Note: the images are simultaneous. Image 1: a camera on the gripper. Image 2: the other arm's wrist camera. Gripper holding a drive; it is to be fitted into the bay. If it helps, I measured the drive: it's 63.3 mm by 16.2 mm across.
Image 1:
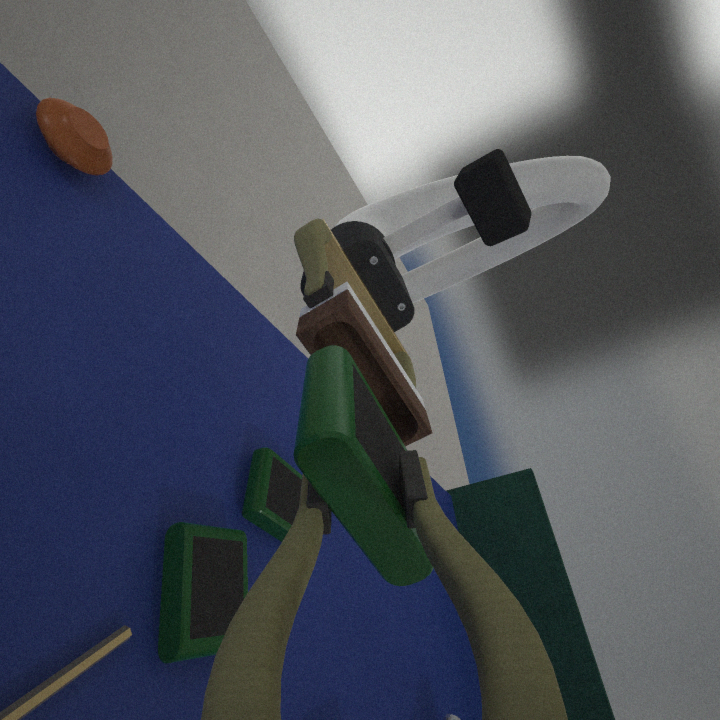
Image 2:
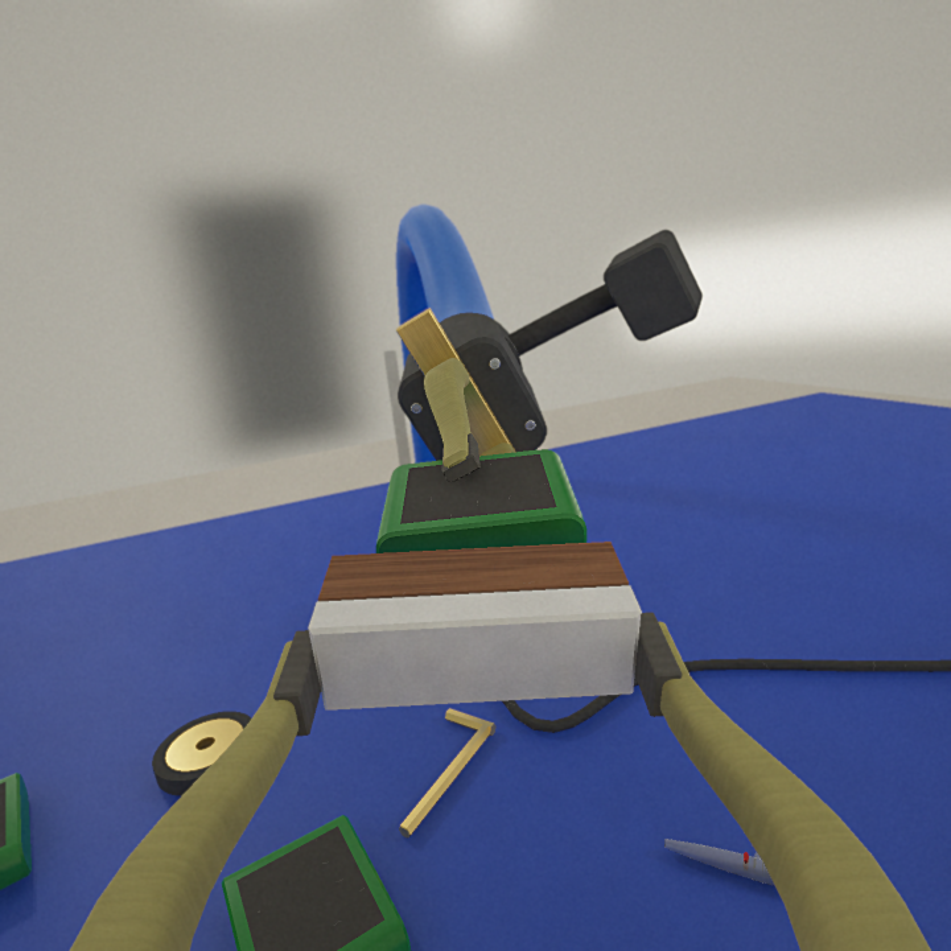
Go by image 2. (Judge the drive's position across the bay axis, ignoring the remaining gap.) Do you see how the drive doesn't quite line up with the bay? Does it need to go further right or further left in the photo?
It needs to go further left.
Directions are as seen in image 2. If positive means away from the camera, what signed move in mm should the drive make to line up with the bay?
-2.3 mm
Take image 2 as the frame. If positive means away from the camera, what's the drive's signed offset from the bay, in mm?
+2.3 mm
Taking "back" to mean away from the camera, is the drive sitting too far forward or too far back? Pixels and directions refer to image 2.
too far back
